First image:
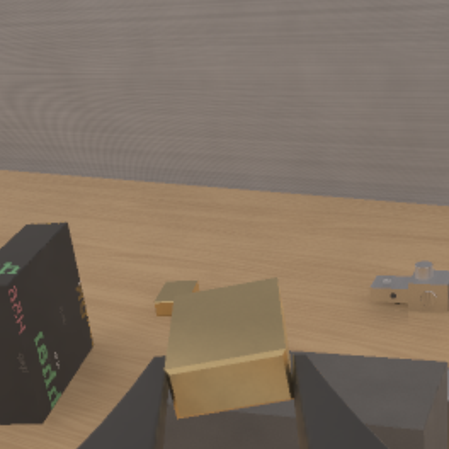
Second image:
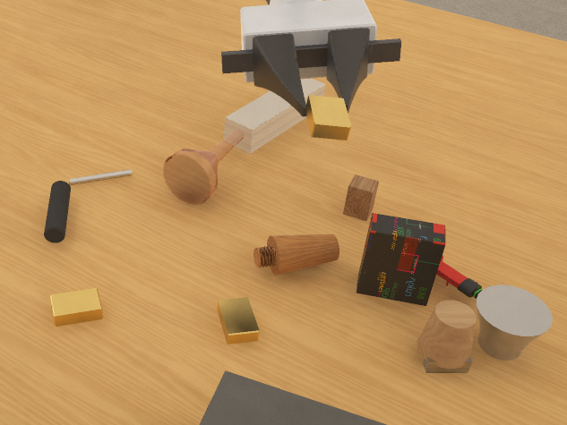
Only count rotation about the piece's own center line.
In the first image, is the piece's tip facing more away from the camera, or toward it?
Away
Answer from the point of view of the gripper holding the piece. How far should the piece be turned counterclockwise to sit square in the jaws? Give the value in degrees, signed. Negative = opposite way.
-11
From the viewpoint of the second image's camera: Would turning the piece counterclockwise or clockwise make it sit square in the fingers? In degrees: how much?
11° counterclockwise
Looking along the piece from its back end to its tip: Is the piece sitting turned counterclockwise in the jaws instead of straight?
Yes
